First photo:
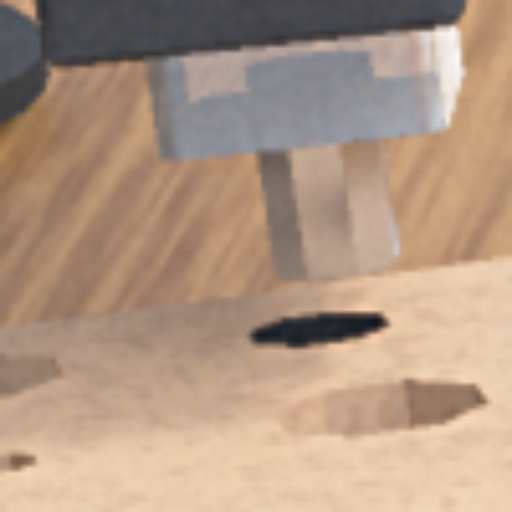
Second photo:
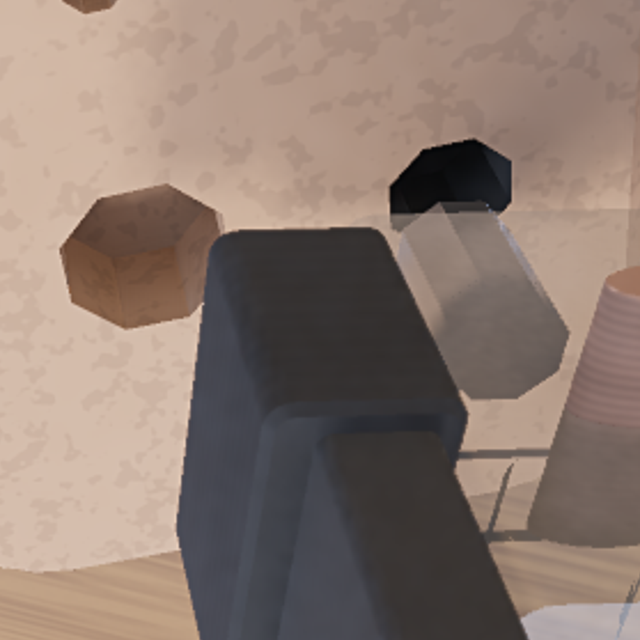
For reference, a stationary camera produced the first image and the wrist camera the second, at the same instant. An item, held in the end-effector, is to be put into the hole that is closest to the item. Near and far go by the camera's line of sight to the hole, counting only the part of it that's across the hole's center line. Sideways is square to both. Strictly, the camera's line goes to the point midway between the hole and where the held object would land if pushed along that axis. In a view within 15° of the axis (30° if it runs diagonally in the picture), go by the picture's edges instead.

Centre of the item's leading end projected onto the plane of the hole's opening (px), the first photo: (346, 329)
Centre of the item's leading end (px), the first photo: (338, 268)
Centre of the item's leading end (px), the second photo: (449, 245)
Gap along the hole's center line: 4 mm
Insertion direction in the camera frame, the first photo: [0.07, 0.94, 0.33]
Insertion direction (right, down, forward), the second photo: [-0.02, -0.66, 0.75]

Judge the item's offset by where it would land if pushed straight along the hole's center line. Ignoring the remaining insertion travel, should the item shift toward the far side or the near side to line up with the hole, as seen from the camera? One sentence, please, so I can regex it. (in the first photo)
It should shift toward the far side.

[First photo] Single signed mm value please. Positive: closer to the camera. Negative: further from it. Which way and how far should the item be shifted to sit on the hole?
-1
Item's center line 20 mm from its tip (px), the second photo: (551, 437)
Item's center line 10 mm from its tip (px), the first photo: (313, 97)
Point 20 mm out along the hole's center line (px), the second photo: (542, 380)
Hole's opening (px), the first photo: (319, 329)

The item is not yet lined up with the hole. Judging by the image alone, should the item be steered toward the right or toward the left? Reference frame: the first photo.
Toward the left

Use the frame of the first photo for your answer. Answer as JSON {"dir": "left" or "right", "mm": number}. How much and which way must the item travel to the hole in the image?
{"dir": "left", "mm": 2}
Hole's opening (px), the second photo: (450, 195)
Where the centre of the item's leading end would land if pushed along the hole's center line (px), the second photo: (435, 215)
